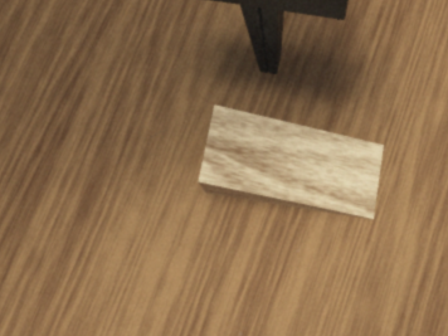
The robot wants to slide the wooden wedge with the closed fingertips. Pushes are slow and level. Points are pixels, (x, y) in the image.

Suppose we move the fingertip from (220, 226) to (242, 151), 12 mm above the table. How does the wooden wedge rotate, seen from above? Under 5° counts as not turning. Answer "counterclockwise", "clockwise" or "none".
clockwise
